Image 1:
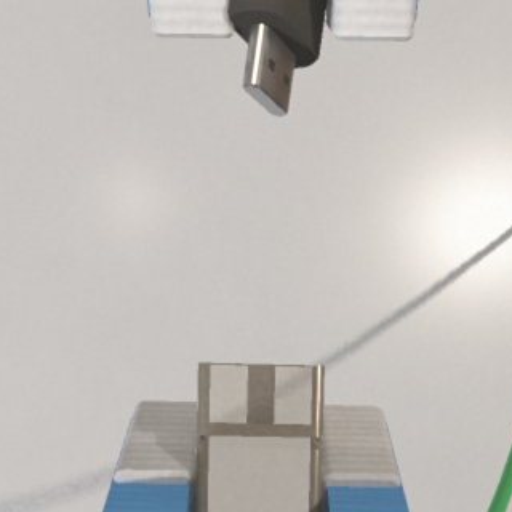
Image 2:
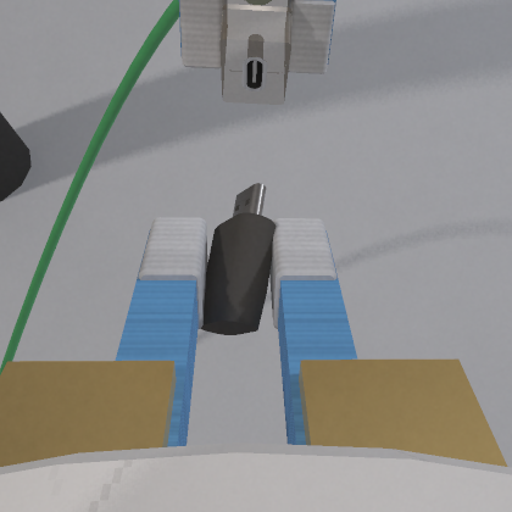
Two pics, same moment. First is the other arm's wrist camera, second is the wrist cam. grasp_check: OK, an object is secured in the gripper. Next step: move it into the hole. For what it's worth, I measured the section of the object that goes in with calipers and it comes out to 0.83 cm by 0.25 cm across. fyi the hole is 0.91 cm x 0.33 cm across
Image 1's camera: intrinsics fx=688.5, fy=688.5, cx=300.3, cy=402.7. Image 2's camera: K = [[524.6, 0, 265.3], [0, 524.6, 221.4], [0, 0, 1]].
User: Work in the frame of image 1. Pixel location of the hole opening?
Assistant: [261, 365]
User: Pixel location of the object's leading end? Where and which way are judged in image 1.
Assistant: [265, 102]
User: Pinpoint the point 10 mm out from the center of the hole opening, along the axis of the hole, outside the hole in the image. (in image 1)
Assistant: [263, 283]
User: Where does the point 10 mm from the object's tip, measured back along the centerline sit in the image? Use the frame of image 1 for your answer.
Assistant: [277, 15]
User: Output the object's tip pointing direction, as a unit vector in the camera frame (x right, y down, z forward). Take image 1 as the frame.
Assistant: [-0.14, 0.99, 0.02]
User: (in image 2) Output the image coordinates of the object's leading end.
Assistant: [251, 190]
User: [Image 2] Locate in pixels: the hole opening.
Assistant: [254, 74]
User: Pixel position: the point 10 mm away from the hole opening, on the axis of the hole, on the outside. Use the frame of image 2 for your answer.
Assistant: [252, 113]
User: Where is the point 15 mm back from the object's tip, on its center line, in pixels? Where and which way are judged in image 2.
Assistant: [237, 269]
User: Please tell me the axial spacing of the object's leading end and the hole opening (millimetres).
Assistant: 30.2
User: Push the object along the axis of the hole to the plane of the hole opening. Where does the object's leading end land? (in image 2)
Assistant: [256, 59]
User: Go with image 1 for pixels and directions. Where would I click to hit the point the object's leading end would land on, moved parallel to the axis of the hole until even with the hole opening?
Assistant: [259, 364]
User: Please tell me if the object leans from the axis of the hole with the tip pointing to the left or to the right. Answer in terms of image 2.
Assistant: Right
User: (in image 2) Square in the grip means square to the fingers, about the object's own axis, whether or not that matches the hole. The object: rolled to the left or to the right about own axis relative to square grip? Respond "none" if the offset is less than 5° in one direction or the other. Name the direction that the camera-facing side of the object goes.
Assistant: Right
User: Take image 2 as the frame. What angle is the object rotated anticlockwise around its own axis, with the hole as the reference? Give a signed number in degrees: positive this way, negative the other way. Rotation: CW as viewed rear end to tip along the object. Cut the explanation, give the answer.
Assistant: -30
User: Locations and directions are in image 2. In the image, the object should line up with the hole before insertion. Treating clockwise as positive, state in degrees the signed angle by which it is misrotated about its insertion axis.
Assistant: +30°
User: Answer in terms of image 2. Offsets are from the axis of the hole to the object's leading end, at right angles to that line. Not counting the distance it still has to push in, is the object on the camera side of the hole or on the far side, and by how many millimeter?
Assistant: On the camera side, 4.7 mm.
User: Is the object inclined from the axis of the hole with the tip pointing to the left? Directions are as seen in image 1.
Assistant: Yes
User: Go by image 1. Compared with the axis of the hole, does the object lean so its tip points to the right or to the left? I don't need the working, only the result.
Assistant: Left
